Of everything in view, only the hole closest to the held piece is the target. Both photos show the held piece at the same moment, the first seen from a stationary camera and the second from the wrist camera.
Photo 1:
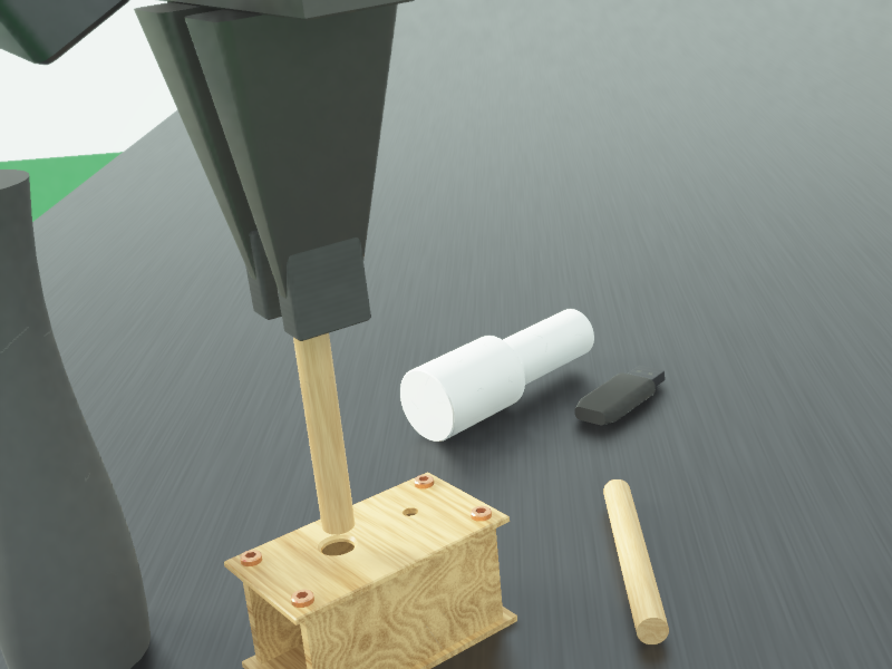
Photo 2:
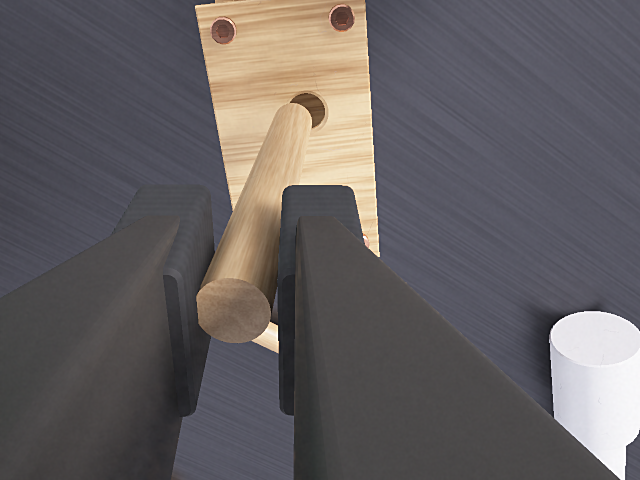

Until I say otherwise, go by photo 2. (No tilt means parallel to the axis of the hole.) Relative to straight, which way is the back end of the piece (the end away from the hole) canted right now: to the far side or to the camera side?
Camera side
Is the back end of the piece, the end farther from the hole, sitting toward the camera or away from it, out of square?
Toward the camera
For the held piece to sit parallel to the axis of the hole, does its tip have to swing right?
No
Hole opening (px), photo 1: (337, 544)
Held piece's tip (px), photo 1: (338, 524)
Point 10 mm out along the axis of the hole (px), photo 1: (333, 512)
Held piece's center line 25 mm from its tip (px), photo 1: (326, 444)
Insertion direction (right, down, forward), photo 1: [0.09, 0.93, 0.36]
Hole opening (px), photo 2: (306, 113)
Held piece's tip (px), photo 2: (292, 122)
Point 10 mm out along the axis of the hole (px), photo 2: (306, 126)
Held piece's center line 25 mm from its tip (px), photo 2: (281, 157)
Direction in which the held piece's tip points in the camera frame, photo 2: [0.05, -0.45, 0.89]
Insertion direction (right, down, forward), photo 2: [-0.03, -0.48, 0.87]
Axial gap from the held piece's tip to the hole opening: 7.8 mm
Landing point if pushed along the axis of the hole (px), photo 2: (293, 112)
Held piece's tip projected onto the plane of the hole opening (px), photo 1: (342, 550)
